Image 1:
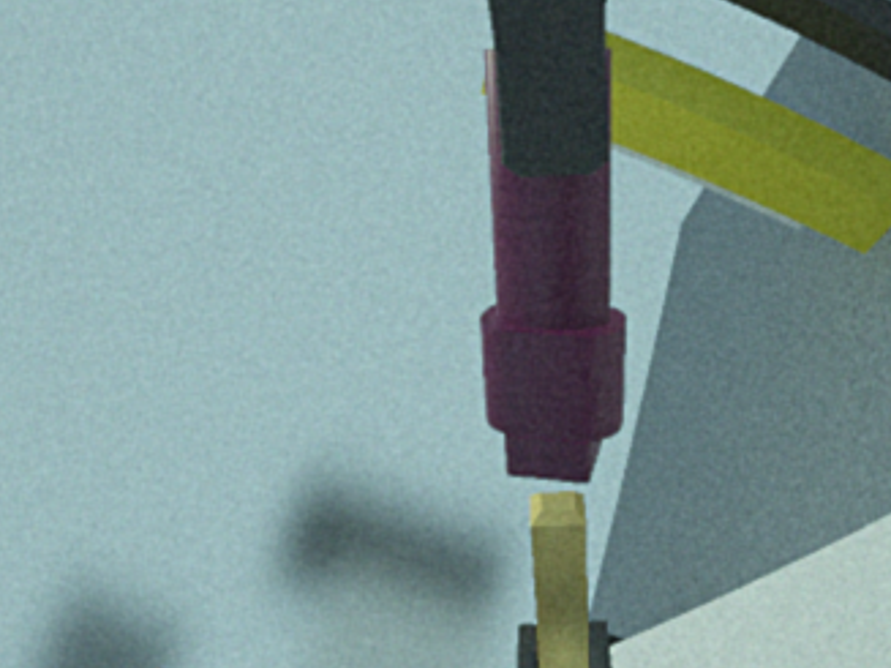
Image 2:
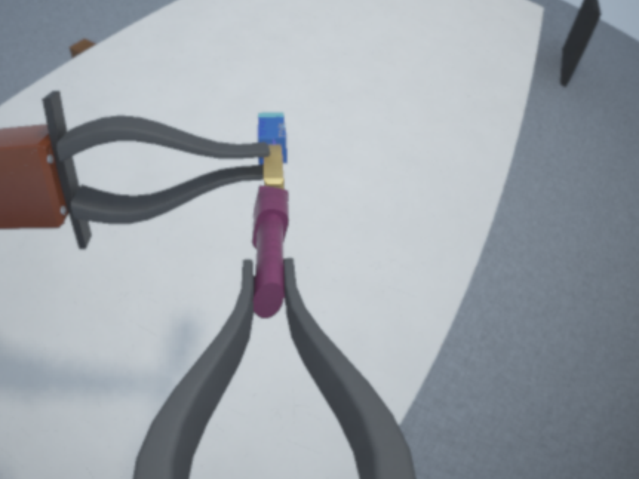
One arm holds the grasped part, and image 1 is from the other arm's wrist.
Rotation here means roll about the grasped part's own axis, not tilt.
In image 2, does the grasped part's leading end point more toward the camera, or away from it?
Away

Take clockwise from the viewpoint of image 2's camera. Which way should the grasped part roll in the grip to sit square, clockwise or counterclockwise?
Counterclockwise

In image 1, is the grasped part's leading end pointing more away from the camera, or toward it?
Away
